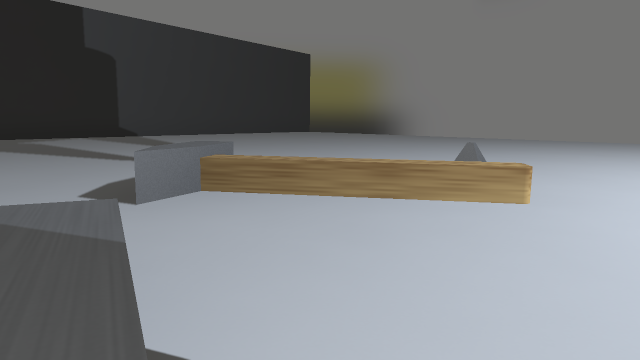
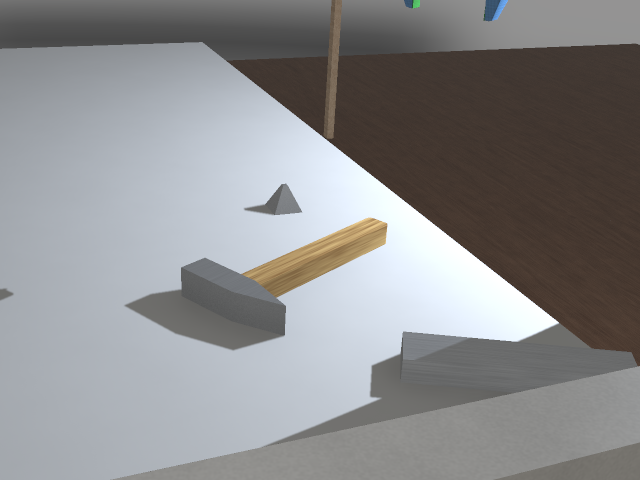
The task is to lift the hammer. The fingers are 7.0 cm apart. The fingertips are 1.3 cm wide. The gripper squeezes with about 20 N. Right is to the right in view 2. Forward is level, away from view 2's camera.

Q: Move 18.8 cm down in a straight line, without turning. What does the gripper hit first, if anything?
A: Nothing
